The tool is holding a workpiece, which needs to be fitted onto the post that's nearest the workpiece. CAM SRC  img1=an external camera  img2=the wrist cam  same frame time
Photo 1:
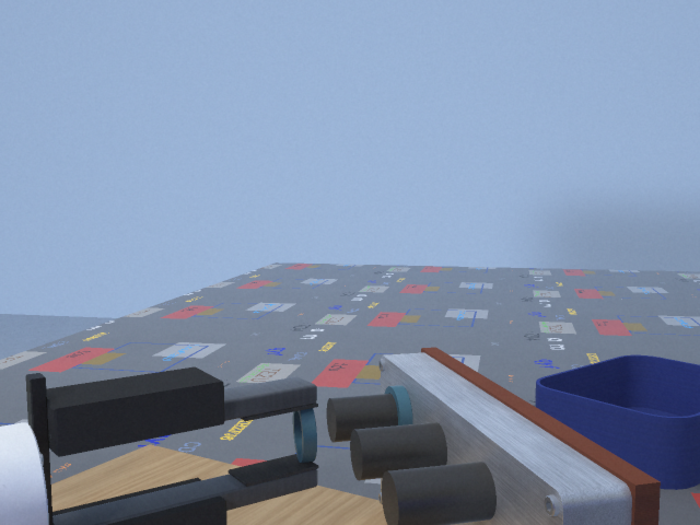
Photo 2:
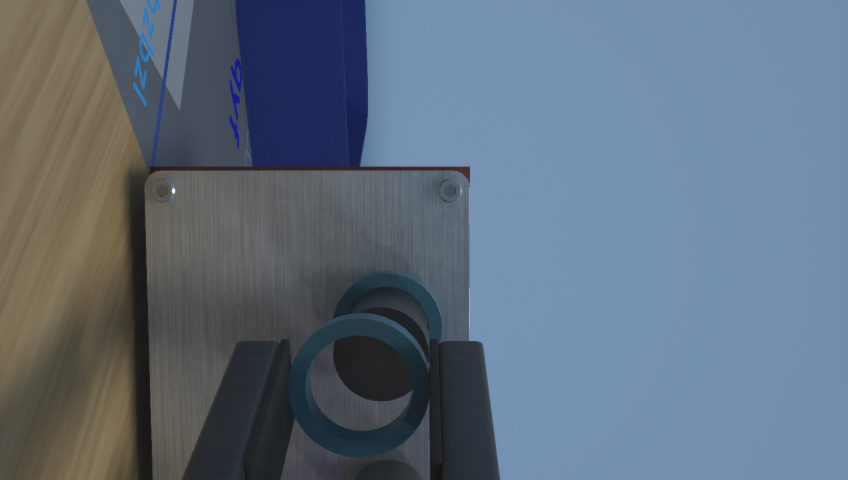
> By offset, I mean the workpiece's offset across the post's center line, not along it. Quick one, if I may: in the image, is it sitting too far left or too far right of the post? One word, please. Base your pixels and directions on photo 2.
left
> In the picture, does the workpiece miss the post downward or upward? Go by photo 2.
It misses downward in the picture.
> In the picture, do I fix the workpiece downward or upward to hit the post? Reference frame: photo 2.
Fix it upward in the picture.
